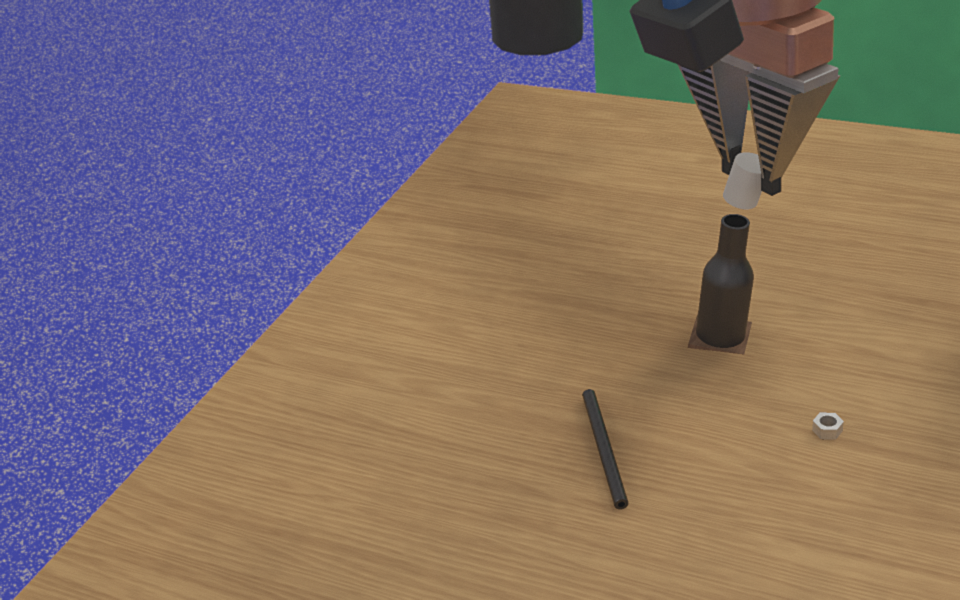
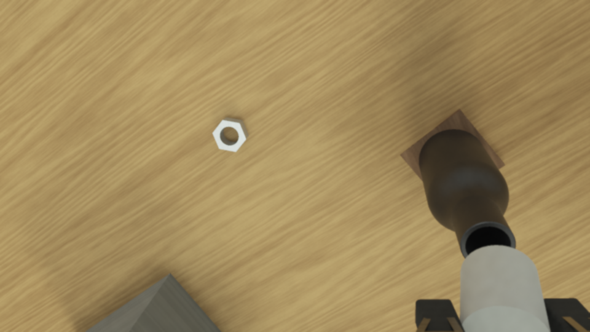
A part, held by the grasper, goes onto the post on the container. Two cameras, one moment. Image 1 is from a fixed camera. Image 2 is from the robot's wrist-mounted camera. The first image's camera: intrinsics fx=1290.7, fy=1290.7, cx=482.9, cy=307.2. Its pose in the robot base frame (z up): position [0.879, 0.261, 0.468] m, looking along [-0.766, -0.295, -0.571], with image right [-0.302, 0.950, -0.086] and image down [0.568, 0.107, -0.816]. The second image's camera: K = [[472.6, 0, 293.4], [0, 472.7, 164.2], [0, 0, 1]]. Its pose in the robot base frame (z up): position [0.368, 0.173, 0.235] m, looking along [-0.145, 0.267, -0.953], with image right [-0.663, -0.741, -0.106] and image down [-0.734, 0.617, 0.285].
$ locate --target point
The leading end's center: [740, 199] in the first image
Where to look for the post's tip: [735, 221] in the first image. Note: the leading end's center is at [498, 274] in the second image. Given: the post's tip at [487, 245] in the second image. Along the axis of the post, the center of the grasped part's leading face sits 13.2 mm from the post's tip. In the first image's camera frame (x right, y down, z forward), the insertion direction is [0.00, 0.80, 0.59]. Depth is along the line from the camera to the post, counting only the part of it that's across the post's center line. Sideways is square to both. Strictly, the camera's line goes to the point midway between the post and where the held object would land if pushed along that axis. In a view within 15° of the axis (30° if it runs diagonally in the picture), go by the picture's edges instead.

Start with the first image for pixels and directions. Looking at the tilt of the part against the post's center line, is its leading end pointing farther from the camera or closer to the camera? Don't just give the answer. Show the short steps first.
Leading end at [740, 199]
20 mm back along its center line: [751, 167]
If it were straight, that would be at [744, 165]
The difference has a component of 0.7 px closer to the camera
At about 0.98 px/mm, that's 0.7 / 0.98 = 0.7 mm
Its rear end leans asin(0.7 / 20) = 2° that way, so its leading end points farther from the camera
=> Farther

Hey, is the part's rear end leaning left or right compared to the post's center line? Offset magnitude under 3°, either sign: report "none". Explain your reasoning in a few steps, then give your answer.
Leading end at [740, 199]
20 mm back along its center line: [751, 167]
If it were straight, that would be at [744, 165]
The difference has a component of 6.9 px right
At about 2.0 px/mm, that's 6.9 / 2.0 = 3.4 mm
Its rear end leans asin(3.4 / 20) = 10° that way, so its leading end points left
=> Right
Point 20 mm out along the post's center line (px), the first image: [740, 188]
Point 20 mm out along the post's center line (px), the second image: [505, 286]
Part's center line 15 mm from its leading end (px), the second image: [502, 314]
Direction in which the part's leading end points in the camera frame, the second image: [0.31, -0.42, 0.85]
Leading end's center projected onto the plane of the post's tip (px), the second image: [487, 249]
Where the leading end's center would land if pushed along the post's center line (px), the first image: [737, 220]
